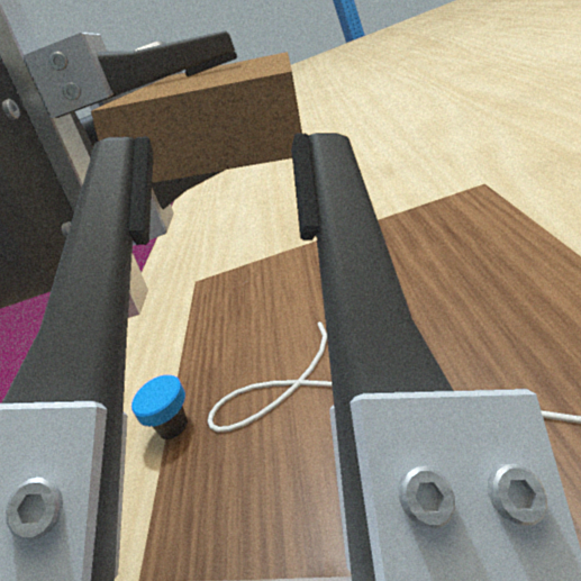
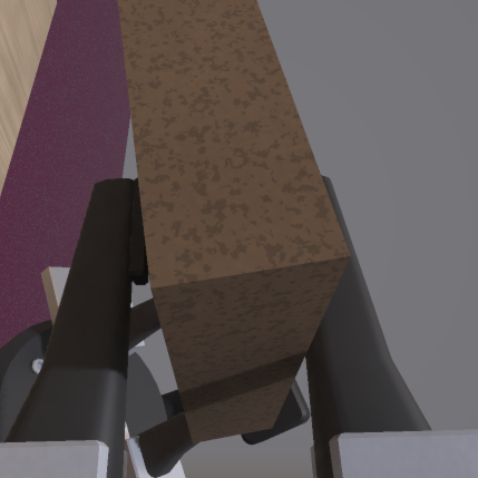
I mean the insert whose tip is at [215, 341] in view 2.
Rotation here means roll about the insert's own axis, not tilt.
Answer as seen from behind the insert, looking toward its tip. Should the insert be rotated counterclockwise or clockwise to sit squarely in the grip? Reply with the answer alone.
clockwise
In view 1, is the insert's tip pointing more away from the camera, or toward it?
toward
